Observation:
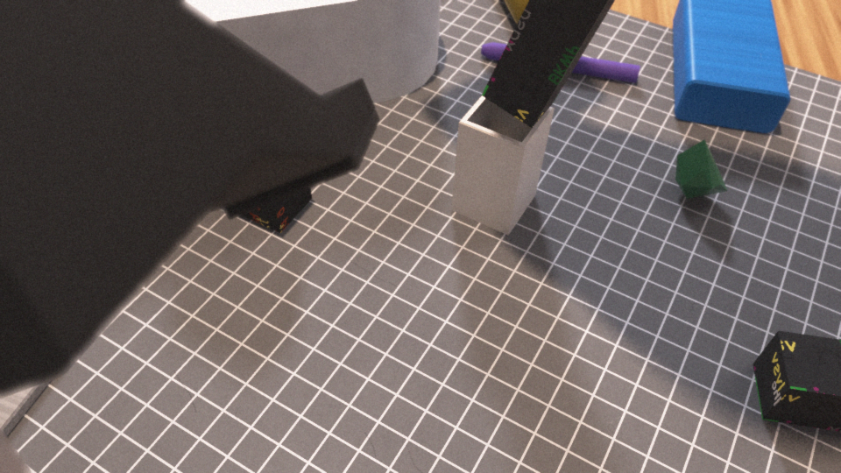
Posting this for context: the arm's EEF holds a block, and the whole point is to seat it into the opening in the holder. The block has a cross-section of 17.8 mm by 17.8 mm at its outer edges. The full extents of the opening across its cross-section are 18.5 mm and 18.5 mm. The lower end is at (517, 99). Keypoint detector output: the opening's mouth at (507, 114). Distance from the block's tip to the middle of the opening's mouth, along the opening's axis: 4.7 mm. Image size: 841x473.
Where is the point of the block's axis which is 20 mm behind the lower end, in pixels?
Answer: (547, 45)

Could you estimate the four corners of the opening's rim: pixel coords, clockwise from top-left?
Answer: (493, 88), (547, 108), (521, 142), (466, 120)

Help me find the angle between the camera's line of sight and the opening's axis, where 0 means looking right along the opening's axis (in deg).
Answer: 51

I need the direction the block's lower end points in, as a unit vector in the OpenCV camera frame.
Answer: [-0.32, 0.62, 0.71]

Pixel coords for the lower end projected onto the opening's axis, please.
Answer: (509, 102)

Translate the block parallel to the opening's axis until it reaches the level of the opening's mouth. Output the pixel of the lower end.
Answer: (515, 111)

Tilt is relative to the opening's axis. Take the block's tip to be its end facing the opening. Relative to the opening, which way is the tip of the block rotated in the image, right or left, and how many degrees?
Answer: Left, 17 degrees

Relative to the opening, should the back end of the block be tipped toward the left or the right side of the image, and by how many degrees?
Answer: Toward the left side, 17 degrees

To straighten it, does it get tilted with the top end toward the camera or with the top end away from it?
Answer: Top toward

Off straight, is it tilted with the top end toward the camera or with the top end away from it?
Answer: Top away

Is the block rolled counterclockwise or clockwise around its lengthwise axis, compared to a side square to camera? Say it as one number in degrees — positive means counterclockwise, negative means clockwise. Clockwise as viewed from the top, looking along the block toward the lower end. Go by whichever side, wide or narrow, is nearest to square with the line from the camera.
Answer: -8

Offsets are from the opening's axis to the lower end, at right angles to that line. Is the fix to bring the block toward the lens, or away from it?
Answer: Toward the lens, 2 mm.

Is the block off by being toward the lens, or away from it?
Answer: Away from the lens, 2 mm.

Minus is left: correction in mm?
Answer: -2 mm
